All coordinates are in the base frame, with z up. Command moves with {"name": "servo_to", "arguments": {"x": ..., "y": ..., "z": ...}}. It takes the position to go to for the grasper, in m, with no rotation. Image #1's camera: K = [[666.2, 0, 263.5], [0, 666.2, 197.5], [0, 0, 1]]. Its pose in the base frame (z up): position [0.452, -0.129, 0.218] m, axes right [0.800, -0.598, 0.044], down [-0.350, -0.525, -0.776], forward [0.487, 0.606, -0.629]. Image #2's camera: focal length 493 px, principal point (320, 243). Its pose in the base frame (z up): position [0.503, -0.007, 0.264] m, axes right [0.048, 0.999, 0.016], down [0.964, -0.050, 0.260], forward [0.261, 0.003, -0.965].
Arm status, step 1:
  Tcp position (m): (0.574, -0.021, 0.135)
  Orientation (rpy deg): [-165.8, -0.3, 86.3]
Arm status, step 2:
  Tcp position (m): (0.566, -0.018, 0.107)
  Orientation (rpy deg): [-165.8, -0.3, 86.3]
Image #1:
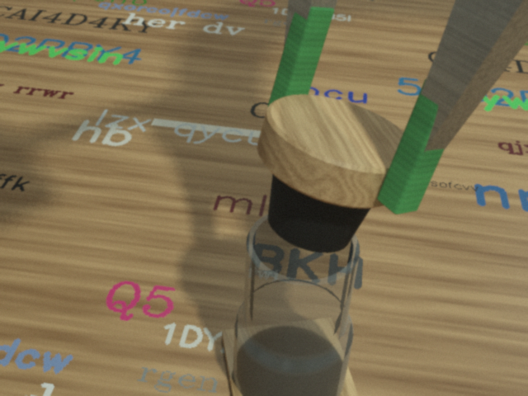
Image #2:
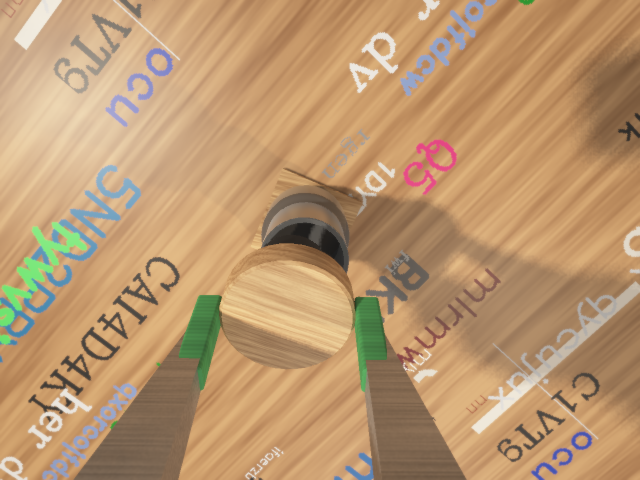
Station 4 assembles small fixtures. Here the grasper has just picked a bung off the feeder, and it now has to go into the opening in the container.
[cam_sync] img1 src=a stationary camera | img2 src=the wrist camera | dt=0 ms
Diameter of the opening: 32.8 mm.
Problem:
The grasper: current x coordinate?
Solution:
0.566

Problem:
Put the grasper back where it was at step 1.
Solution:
{"name": "servo_to", "arguments": {"x": 0.574, "y": -0.021, "z": 0.135}}

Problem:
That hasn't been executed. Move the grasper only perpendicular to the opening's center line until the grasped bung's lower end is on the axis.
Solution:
{"name": "servo_to", "arguments": {"x": 0.568, "y": -0.014, "z": 0.107}}
